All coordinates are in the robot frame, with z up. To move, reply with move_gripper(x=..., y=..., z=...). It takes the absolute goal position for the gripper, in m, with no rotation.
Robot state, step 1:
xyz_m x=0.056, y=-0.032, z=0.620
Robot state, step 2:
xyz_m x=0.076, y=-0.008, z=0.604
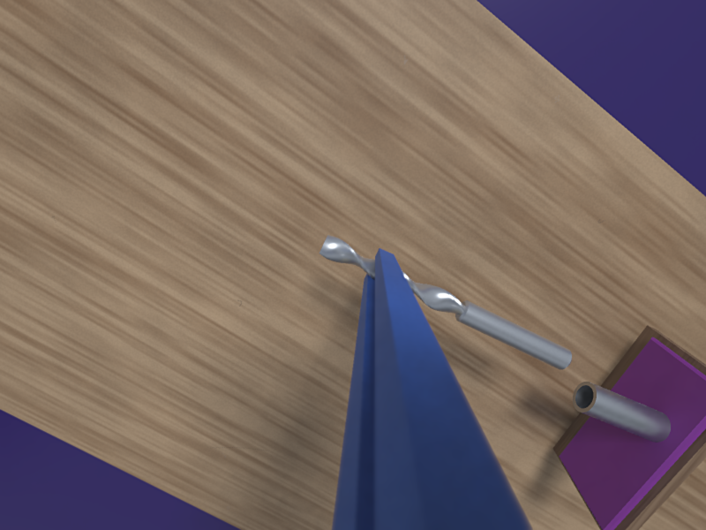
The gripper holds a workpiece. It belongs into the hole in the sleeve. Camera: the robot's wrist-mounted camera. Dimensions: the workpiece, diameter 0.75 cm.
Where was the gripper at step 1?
x=0.056, y=-0.032, z=0.620
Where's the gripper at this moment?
x=0.076, y=-0.008, z=0.604
